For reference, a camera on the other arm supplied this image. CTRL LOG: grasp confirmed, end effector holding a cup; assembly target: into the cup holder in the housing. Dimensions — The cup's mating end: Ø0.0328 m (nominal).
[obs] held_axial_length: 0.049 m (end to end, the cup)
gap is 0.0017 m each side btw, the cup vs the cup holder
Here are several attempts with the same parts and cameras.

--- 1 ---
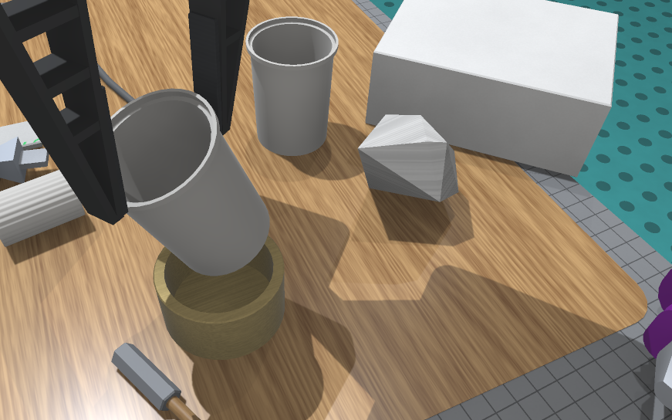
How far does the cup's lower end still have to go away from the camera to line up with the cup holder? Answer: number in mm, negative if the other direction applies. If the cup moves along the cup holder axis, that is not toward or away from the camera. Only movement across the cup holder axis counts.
-8.7
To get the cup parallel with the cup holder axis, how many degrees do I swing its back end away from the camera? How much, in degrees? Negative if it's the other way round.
+9
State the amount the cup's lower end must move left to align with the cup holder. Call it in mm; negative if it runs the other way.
+3.0
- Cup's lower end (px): (223, 230)

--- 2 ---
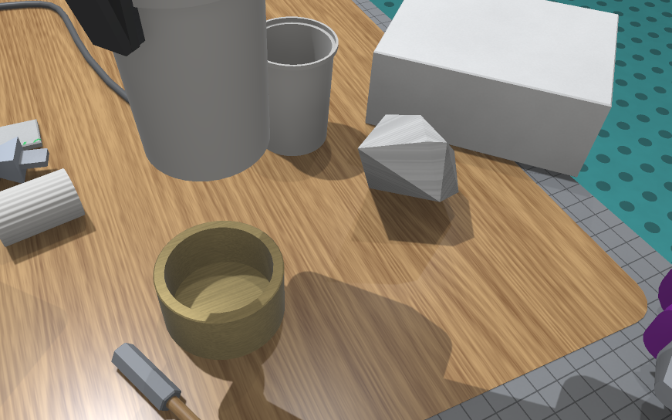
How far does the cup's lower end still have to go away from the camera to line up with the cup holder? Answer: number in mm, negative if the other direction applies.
+1.4
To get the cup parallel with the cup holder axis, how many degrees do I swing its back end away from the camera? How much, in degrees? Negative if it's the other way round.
+1
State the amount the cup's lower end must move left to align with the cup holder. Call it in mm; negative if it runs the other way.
+1.8
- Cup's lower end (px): (207, 137)

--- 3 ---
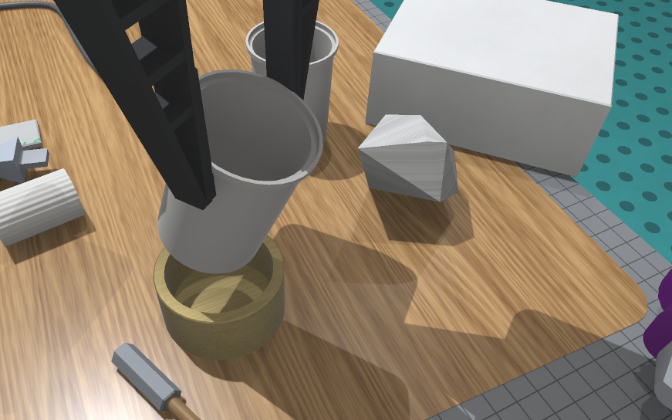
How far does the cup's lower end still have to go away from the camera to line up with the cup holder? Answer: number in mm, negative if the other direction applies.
-2.8
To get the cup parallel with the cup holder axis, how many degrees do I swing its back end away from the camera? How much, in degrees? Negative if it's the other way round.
+11
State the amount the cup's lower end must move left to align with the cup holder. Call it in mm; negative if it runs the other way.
-0.9
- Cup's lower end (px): (210, 228)

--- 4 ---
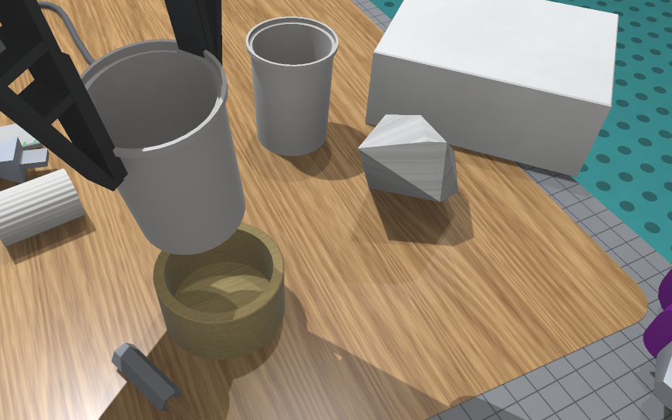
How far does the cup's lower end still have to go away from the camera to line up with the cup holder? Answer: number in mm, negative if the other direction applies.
-5.3
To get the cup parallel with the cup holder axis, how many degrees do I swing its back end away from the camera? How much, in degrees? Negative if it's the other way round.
+7
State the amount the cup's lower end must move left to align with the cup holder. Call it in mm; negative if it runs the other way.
-5.4
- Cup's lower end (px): (192, 209)

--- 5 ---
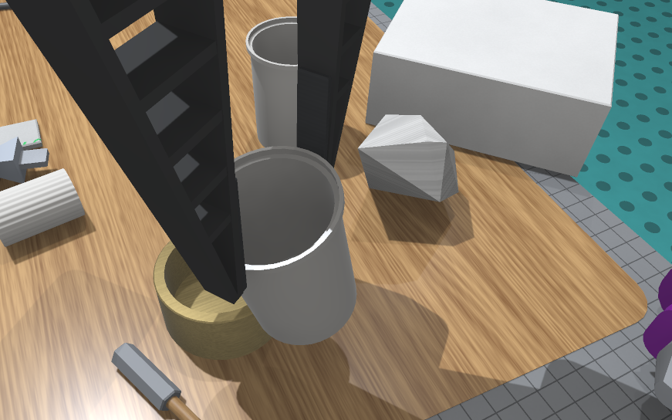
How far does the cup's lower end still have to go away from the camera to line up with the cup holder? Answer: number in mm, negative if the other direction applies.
+17.0
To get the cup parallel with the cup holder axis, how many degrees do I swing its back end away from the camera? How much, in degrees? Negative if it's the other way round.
+6
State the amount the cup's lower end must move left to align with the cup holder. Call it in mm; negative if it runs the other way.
+26.9
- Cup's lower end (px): (304, 296)
